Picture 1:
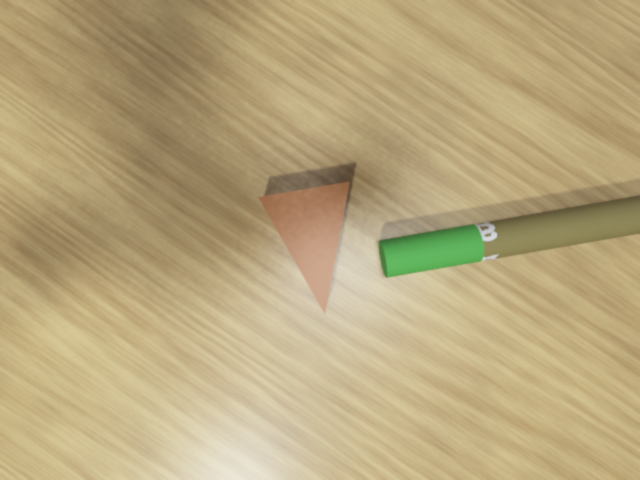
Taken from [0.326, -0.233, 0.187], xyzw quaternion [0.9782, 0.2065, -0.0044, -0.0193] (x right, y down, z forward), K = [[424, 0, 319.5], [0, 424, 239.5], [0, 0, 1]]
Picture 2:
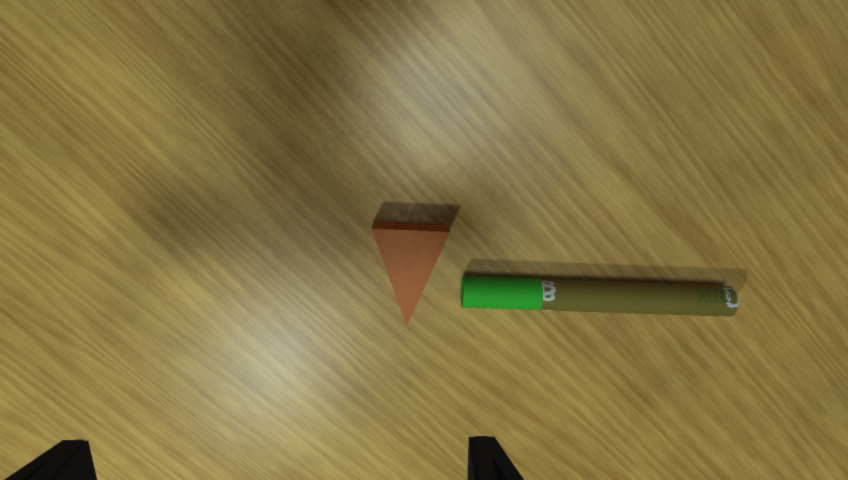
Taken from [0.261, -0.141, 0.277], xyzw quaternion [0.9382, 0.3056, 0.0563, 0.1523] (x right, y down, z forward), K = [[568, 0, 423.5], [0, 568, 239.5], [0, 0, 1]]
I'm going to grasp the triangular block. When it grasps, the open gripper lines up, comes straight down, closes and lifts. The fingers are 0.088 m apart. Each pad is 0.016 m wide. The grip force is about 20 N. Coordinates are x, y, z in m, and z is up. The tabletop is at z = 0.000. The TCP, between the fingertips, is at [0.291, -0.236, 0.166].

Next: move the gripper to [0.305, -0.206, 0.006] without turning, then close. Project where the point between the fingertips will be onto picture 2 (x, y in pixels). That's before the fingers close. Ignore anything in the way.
[409, 215]

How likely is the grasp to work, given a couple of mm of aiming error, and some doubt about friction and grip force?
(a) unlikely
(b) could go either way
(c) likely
b
